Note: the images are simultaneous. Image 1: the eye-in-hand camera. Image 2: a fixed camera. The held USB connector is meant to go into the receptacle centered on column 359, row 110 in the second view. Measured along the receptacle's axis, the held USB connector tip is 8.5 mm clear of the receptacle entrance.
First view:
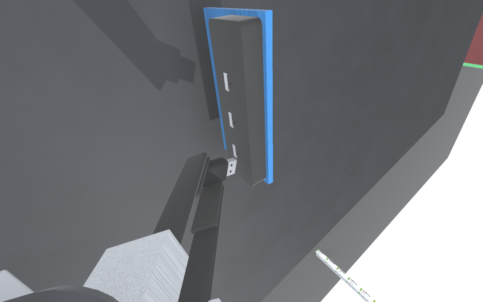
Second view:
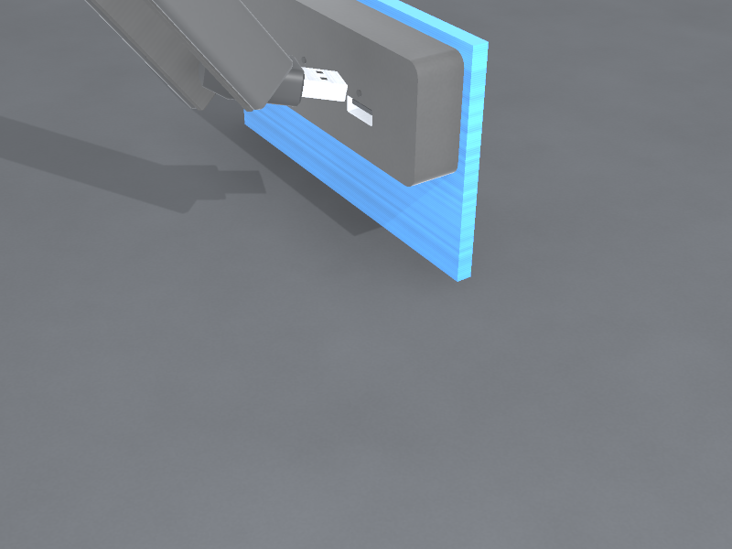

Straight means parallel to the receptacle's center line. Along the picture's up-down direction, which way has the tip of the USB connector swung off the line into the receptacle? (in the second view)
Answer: Downward

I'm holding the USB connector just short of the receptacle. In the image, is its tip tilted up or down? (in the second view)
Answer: Down

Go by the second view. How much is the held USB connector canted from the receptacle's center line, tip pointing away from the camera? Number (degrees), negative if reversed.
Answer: -13

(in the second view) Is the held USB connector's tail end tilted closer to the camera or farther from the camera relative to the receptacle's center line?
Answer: farther

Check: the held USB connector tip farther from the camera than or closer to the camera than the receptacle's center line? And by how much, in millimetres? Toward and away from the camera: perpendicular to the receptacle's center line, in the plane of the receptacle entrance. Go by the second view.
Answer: 8.4 mm closer

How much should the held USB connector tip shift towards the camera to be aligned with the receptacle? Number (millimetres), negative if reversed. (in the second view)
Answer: -8.4

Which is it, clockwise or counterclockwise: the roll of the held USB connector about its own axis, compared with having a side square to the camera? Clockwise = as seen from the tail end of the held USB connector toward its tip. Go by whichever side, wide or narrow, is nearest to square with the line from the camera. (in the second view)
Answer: clockwise

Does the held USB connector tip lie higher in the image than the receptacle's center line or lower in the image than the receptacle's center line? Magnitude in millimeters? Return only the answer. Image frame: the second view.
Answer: 7.4 mm higher

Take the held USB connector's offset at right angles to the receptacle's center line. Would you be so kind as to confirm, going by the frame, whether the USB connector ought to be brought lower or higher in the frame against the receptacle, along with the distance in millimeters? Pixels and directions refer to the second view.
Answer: Lower, 7.4 mm

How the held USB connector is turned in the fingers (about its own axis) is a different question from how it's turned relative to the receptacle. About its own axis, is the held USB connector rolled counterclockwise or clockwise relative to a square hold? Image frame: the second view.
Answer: clockwise
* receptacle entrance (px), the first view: (234, 151)
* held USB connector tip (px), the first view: (233, 165)
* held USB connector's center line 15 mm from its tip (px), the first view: (220, 170)
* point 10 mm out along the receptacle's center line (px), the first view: (224, 156)
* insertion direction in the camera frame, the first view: [0.81, -0.40, 0.43]
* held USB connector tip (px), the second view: (341, 86)
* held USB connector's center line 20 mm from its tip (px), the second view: (266, 77)
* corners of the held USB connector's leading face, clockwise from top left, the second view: (337, 71), (348, 85), (344, 102), (334, 87)
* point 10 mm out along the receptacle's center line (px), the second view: (328, 119)
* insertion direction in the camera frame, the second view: [0.83, -0.30, 0.48]
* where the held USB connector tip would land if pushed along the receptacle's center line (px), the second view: (368, 79)
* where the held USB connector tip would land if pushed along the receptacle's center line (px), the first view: (242, 161)

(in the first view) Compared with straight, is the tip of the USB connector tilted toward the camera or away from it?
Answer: The tip is tilted 23° away from the camera.

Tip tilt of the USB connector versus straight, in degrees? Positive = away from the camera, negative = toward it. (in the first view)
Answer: +23°
